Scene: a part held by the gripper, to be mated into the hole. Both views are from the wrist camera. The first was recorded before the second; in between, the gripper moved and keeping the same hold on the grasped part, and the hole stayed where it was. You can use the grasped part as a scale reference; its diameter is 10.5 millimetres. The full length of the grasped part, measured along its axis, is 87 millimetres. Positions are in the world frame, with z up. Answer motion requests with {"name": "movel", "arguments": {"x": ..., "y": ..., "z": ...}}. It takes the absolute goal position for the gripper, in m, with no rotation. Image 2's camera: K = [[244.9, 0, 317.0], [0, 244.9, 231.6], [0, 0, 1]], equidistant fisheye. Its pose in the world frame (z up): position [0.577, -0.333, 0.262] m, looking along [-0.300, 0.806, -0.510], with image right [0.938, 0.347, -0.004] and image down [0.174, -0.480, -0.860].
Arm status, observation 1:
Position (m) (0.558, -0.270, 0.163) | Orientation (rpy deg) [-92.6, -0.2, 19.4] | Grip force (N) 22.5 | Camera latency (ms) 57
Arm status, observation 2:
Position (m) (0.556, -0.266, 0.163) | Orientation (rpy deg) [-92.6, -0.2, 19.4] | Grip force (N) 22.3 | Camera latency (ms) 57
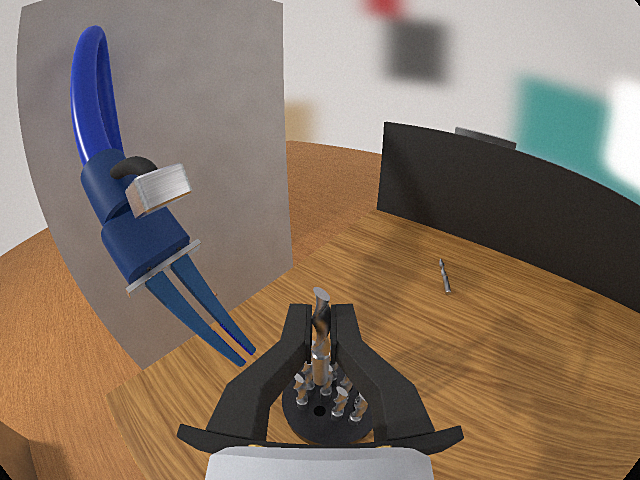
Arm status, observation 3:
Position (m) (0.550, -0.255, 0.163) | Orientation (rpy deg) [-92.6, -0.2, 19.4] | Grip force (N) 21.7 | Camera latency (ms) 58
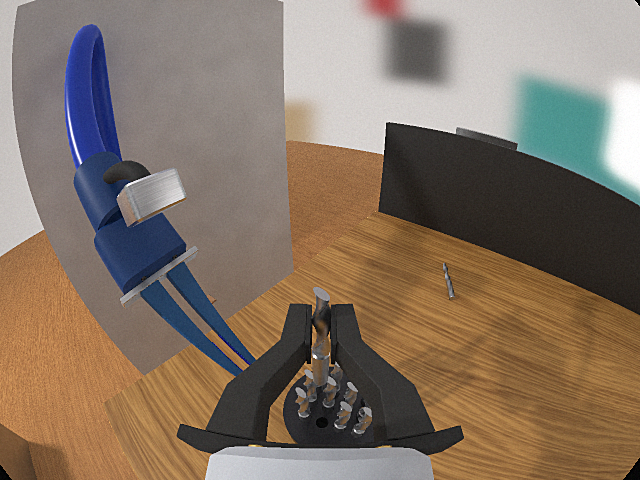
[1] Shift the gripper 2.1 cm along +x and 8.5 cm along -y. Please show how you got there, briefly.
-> Now at (0.550, -0.255, 0.163)
Move by (0.021, -0.085, 0.000)
x: 0.550 + 0.021 = 0.571
y: -0.255 - 0.085 = -0.340
z: 0.163 + 0.000 = 0.163
Answer: {"name": "movel", "arguments": {"x": 0.571, "y": -0.340, "z": 0.163}}
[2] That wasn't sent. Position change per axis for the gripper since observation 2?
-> (-0.006, 0.011, 0.000)
